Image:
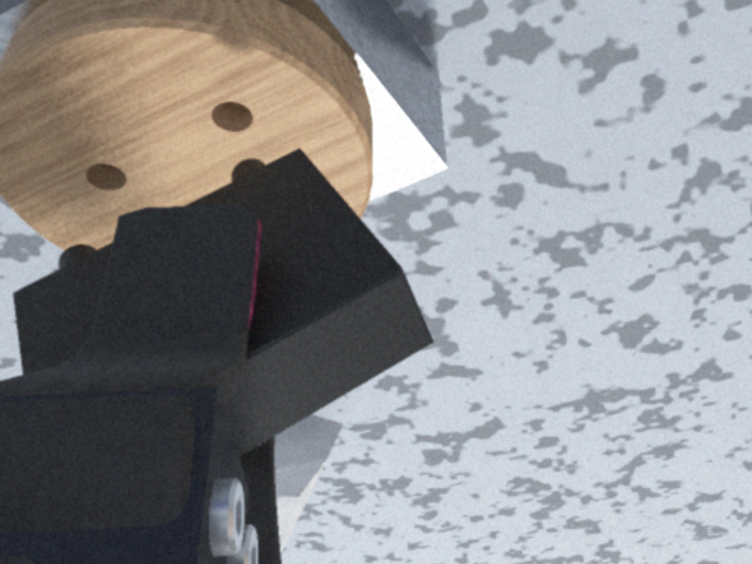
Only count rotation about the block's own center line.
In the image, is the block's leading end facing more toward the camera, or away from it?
away
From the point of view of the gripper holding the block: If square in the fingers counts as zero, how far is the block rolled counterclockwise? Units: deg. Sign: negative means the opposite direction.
11
